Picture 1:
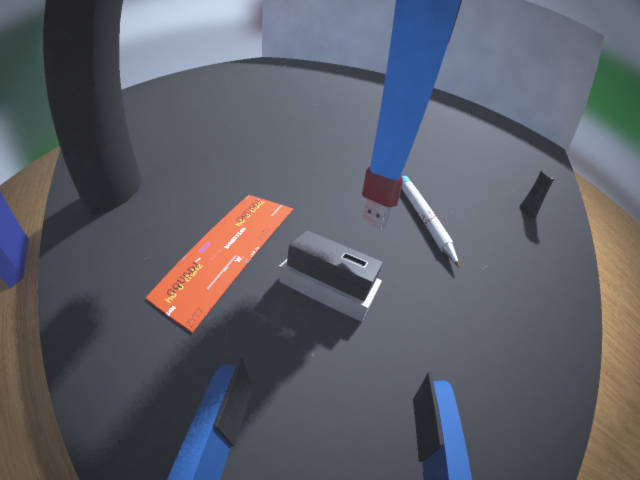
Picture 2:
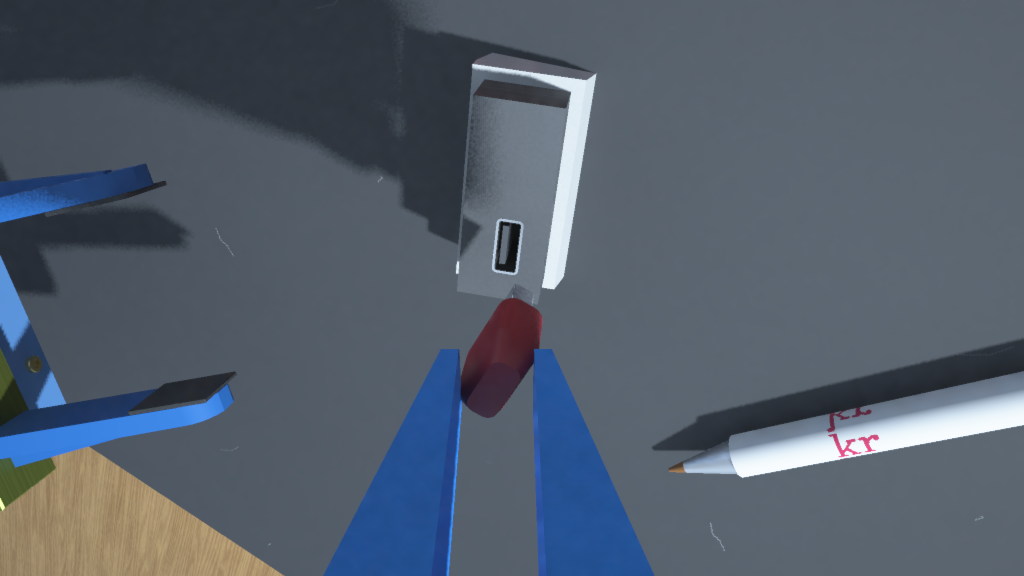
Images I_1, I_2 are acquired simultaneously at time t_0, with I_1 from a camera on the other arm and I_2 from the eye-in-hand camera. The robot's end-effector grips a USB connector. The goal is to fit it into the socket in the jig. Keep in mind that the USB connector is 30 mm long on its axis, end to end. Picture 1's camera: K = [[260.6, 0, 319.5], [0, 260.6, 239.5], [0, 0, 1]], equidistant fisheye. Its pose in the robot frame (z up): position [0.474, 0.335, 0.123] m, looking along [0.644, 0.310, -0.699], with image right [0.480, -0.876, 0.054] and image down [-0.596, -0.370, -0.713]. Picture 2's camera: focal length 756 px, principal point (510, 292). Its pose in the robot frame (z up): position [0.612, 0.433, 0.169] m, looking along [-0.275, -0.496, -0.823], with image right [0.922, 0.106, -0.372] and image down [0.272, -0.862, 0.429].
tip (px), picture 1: (374, 223)
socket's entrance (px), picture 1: (354, 259)
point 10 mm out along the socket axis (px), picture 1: (359, 243)
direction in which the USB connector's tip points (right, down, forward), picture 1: [-0.12, 0.88, 0.47]
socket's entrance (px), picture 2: (507, 247)
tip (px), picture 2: (510, 310)
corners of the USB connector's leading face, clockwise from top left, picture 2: (515, 282), (534, 293), (505, 337), (486, 327)
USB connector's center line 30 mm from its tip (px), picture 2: (493, 389)
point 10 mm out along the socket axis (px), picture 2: (500, 267)
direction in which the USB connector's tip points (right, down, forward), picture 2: [0.09, -0.42, 0.90]
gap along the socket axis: 21.3 mm
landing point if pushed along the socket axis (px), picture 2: (523, 263)
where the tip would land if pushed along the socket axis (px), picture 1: (363, 258)

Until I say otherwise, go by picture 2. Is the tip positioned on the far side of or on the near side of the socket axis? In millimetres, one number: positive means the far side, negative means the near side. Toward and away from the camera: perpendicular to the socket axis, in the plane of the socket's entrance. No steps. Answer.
+2.7

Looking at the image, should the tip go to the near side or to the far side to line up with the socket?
near side

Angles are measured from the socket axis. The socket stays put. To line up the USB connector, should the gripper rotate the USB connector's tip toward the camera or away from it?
Rotate the tip 5° toward the camera.

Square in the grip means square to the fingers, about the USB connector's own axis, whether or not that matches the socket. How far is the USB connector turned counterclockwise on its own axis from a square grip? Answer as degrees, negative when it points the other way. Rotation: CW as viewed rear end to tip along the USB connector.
-30

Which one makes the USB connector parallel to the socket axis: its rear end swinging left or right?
left

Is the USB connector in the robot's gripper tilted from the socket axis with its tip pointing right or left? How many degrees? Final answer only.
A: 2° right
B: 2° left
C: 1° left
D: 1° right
B

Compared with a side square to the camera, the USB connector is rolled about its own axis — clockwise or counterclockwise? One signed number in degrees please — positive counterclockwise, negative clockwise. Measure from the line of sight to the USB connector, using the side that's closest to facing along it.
-19

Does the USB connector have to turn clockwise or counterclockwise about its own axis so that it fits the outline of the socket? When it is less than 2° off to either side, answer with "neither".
counterclockwise

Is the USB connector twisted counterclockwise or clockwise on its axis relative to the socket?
clockwise

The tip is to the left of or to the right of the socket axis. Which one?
right

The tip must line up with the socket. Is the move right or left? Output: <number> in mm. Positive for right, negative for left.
-4.7
